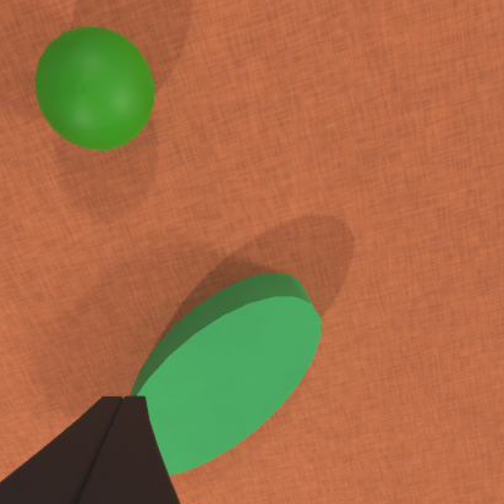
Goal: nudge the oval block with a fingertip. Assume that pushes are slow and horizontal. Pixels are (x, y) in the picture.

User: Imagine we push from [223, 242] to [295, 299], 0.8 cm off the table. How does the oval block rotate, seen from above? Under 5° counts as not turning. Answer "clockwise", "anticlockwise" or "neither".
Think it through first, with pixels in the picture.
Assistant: In the picture, it goes mostly right.
The center of mass is at [214, 375]. Projected to the push's height, it's at [214, 366].
The push's line passes above the center of mass.
Pushing right, above the center of mass, turns it clockwise.
Answer: clockwise
